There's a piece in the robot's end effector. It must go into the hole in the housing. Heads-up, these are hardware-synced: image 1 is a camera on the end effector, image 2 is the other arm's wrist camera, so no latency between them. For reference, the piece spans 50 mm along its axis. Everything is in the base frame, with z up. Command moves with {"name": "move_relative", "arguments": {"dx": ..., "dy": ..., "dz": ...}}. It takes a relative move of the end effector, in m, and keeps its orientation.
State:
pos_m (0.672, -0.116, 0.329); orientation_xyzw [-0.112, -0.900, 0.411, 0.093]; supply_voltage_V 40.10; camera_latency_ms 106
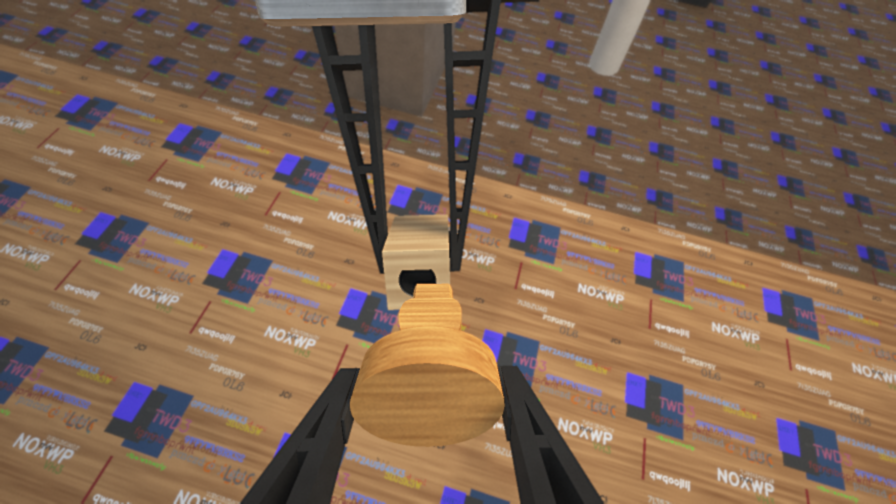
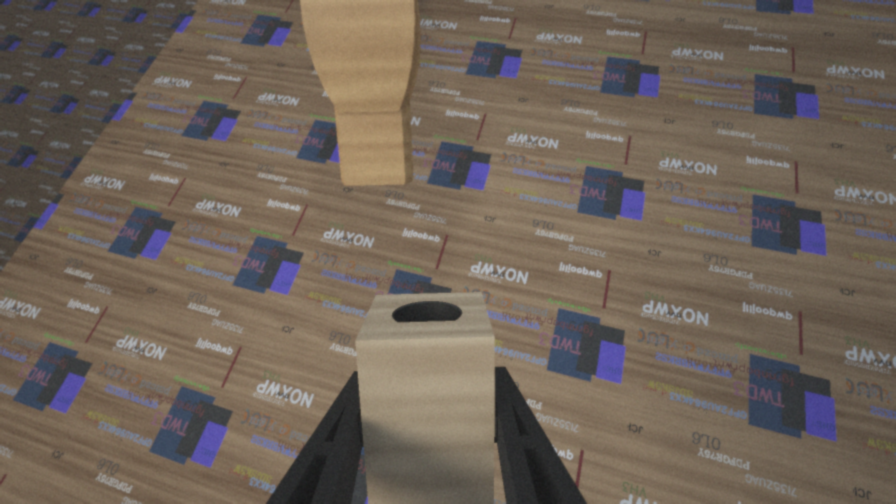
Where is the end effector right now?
(0.672, -0.116, 0.329)
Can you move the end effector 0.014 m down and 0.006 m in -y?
{"name": "move_relative", "arguments": {"dx": 0.000, "dy": -0.006, "dz": -0.014}}
